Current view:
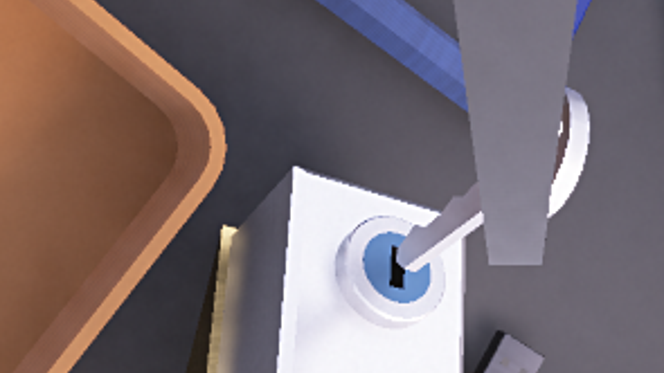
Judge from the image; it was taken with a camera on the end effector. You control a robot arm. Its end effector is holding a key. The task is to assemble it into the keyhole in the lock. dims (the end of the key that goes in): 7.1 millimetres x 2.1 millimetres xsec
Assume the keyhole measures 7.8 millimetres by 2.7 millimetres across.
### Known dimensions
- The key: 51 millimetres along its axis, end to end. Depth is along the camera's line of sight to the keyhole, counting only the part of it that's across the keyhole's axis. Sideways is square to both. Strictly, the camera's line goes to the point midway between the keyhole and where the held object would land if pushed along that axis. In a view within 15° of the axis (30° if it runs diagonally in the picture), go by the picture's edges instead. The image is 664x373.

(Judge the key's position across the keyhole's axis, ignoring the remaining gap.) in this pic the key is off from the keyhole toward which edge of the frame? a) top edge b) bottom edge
a
